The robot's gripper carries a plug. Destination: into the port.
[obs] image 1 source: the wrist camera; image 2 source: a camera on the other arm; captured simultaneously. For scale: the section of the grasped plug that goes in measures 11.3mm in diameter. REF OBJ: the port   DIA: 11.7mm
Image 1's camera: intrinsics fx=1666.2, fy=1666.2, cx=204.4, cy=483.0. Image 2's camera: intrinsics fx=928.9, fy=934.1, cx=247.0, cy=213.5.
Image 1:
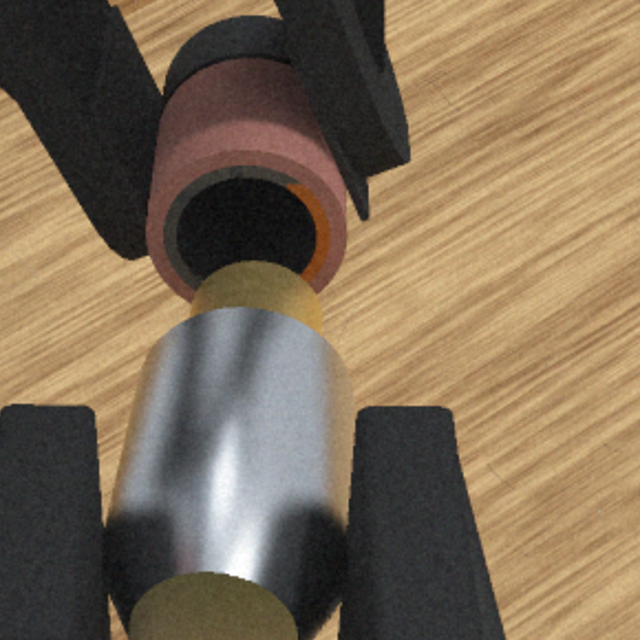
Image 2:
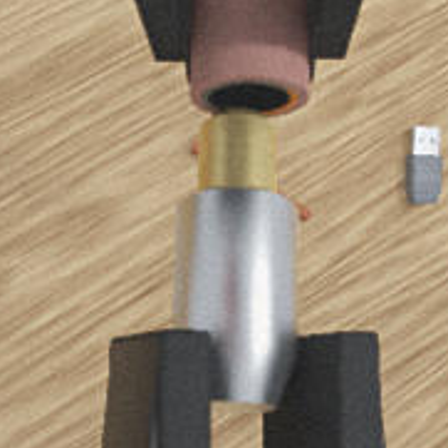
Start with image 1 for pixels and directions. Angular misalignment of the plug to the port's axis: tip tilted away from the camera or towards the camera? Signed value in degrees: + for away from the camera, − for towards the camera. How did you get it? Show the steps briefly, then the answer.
Tip at (257, 308)
30 mm back along its center line: (227, 528)
If it were straight, that would be at (248, 557)
The difference has a component of 26.7 px towards the camera
At about 9.97 px/mm, that's 26.7 / 9.97 = 2.7 mm
Its back end leans asin(2.7 / 30) = 5° that way, so its tip points away from the camera
Answer: 5
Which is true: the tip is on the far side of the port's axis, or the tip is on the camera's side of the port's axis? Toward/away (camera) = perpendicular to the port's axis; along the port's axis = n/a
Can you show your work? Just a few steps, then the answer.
Image 1: tip at (257, 308), port at (246, 237)
Image 2: tip at (238, 119), port at (249, 98)
Let g be the gap along the axis, d the offset away from image 1's camera, and s the offset to the right in image 1
s ≈ 1.2 mm
In image 1 it looks 6.0 mm out along the axis: 0.56 g + 0.83 d - 0.01 s = 6.0
In image 2 it looks 3.0 mm out along the axis: 0.94 g + 0.32 d + 0.15 s = 3.0
Solving: g = 0.7 mm, d = 6.8 mm
Answer: far side
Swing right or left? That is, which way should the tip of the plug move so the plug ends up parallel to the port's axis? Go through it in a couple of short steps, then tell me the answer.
Tip at (257, 308)
30 mm back along its center line: (227, 528)
If it were straight, that would be at (248, 557)
The difference has a component of 21.9 px left
At about 13.97 px/mm, that's 21.9 / 13.97 = 1.6 mm
Its back end leans asin(1.6 / 30) = 3° that way, so its tip points right
Answer: left
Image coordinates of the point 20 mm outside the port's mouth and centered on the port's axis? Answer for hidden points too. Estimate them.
(239, 390)
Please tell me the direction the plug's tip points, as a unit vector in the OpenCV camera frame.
[0.10, -0.60, 0.79]
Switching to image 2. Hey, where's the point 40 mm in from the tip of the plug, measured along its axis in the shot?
(234, 396)
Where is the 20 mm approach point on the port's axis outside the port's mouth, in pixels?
(249, 239)
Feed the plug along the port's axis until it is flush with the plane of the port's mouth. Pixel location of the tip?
(238, 114)
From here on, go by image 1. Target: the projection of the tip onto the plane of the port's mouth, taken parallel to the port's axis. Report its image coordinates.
(257, 303)
